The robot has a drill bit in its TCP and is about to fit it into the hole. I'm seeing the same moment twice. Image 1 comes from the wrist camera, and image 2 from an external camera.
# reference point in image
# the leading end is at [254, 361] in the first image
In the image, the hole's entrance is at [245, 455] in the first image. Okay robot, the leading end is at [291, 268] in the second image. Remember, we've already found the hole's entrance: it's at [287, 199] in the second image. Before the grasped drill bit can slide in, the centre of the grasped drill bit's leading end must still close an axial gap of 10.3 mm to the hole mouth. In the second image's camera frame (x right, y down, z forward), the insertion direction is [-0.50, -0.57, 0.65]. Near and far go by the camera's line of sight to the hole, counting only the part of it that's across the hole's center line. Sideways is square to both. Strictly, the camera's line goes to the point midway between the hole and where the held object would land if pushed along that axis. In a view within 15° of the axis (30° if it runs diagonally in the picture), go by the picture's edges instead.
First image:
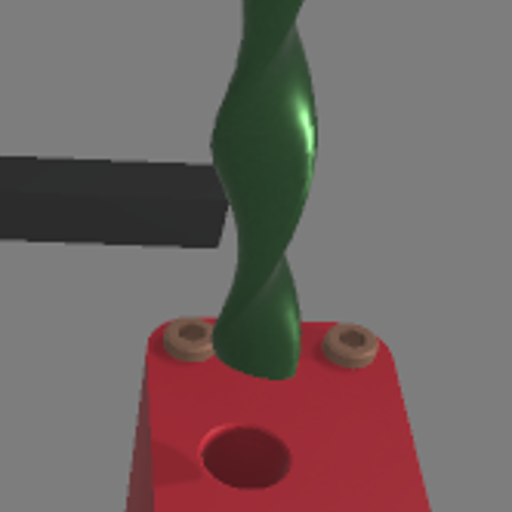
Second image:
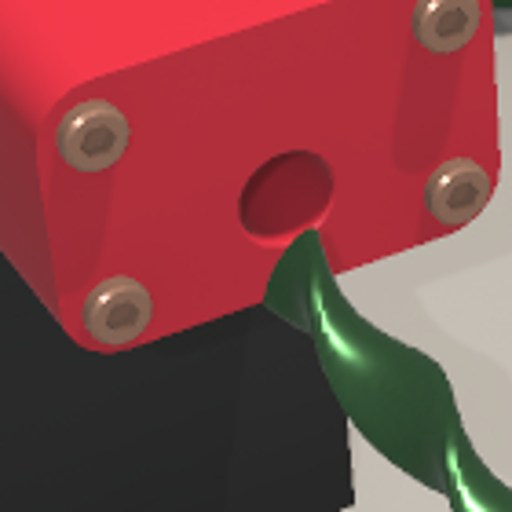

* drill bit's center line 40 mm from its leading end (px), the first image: [268, 20]
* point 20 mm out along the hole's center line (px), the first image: [277, 320]
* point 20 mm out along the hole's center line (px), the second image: [381, 302]
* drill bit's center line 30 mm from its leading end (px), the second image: [455, 465]
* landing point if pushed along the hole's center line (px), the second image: [244, 215]
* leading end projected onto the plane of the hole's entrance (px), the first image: [239, 427]
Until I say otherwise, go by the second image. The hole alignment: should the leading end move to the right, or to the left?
right
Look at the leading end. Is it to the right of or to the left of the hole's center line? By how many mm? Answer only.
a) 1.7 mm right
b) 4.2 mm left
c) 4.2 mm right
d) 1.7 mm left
b
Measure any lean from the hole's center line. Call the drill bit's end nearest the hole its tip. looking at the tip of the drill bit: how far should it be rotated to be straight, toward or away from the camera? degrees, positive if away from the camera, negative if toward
+9°
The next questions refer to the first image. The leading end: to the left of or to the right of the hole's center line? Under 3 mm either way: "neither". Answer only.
neither
